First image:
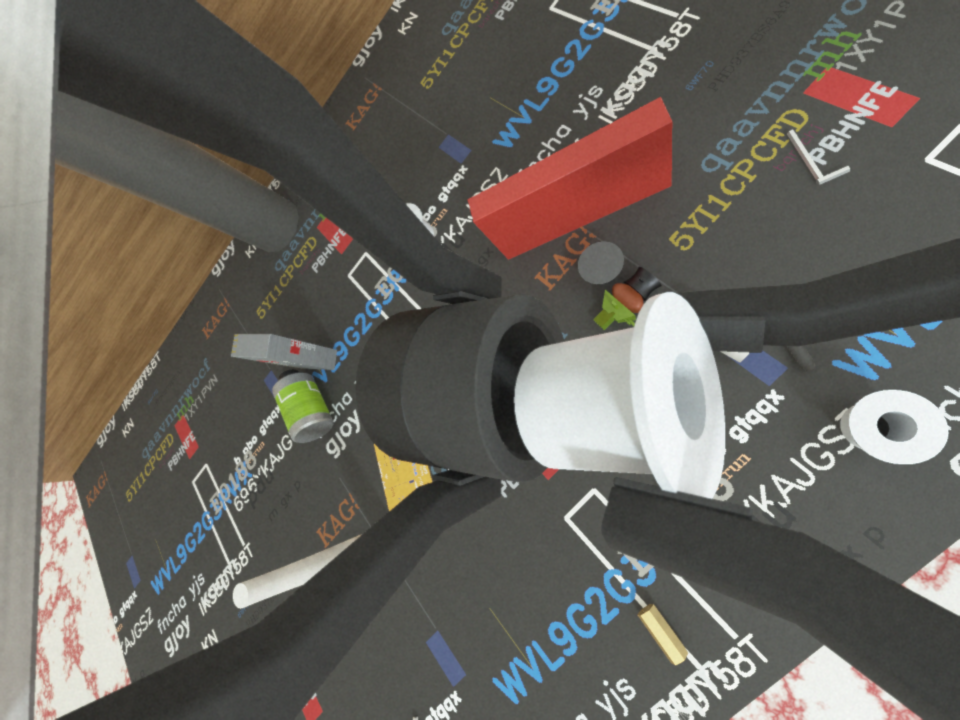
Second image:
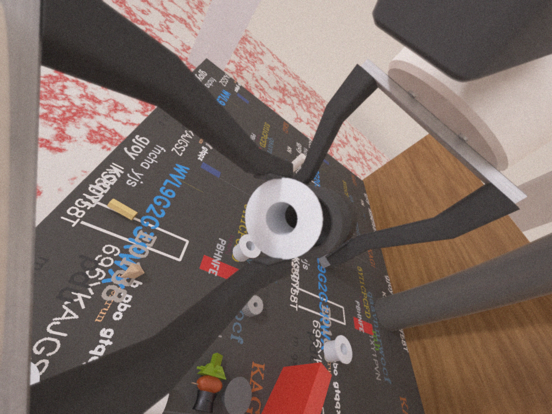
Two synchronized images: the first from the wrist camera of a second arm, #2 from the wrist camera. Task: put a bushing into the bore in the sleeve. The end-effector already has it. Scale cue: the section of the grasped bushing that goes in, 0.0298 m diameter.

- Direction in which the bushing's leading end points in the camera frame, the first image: [-0.69, 0.14, 0.71]
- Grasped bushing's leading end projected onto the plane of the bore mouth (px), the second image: (302, 215)
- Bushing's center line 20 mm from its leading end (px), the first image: (633, 399)
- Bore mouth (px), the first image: (532, 387)
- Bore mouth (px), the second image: (304, 222)
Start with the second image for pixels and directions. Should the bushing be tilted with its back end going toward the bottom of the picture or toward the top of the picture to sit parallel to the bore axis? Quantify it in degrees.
1 degree up
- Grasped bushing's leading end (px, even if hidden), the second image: (297, 215)
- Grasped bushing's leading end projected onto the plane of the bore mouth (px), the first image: (528, 404)
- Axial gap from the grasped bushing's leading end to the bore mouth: 7 mm
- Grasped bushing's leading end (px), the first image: (554, 405)
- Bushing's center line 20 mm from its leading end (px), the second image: (288, 217)
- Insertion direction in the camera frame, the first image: [-0.80, 0.02, 0.60]
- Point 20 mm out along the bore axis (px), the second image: (290, 224)
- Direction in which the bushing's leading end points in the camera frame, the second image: [0.35, -0.01, 0.94]
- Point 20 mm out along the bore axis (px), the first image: (608, 388)
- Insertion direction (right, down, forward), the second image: [0.52, -0.02, 0.85]
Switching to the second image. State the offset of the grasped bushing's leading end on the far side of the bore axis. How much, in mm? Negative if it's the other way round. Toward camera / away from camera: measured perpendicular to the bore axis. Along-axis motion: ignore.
+1
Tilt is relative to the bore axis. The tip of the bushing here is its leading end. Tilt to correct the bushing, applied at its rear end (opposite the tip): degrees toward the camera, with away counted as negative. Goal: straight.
-11°
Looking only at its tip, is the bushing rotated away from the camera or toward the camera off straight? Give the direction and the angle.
Away from the camera, 11°
